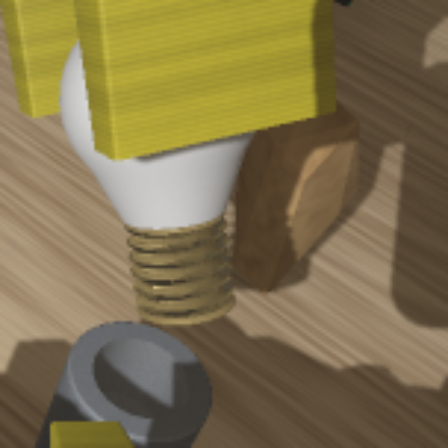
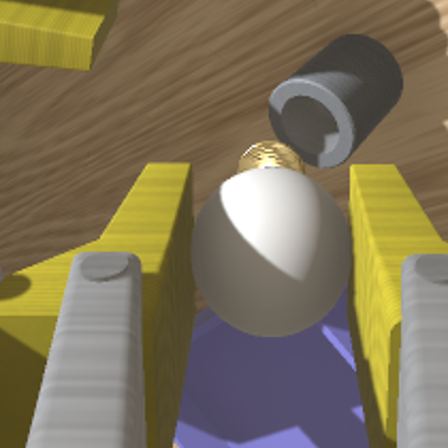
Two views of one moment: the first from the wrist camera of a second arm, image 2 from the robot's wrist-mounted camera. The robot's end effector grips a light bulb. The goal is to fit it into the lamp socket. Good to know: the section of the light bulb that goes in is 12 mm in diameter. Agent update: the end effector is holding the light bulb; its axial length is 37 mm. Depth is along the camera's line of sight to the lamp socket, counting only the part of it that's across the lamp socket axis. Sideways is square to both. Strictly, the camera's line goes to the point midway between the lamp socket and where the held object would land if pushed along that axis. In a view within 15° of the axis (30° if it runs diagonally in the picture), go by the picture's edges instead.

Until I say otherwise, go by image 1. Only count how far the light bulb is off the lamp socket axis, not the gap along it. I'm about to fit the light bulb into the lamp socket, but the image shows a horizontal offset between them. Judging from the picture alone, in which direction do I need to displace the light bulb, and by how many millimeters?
Left, 1.4 mm.

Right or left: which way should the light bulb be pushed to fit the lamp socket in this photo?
It should be pushed to the left.

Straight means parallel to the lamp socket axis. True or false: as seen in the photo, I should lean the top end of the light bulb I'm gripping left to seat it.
False

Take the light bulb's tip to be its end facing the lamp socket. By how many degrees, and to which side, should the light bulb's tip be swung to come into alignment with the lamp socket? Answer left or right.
29 degrees, left

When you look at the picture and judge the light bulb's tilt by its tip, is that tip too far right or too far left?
The tip is too far right.

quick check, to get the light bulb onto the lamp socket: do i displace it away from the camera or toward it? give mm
toward the camera, 1.1 mm

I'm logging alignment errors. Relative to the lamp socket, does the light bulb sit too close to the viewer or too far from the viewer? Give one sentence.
It sits too far from the viewer.

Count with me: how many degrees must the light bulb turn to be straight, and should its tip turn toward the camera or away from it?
19 degrees, away from the camera.

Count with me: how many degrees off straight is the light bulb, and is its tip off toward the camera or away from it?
19 degrees, toward the camera.

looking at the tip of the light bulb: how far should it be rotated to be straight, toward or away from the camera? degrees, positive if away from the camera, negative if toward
+19°
